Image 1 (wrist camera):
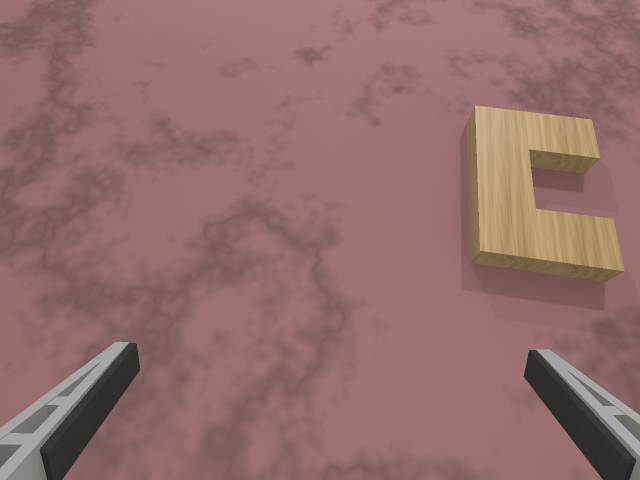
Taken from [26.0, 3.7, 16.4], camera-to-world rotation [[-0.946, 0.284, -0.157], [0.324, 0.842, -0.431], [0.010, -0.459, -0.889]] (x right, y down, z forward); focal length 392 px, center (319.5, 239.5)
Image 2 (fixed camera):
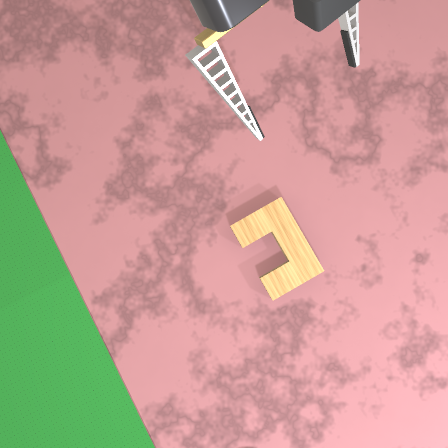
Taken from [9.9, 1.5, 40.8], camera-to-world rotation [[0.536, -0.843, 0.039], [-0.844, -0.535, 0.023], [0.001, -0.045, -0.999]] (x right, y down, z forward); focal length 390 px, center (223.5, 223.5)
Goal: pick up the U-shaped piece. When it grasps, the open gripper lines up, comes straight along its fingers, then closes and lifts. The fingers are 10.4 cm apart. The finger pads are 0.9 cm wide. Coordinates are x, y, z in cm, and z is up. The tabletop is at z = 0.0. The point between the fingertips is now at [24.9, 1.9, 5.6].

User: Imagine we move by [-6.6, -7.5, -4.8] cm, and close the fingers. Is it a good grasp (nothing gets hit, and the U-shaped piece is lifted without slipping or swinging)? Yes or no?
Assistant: No

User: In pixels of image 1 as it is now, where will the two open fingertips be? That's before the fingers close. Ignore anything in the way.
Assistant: [297, 180] and [511, 184]

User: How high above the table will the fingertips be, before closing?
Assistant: 0.8 cm

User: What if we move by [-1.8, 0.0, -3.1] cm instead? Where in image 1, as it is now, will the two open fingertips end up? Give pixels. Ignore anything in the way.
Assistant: [227, 356] and [527, 361]

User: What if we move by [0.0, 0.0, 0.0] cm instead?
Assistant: [139, 357] and [526, 364]
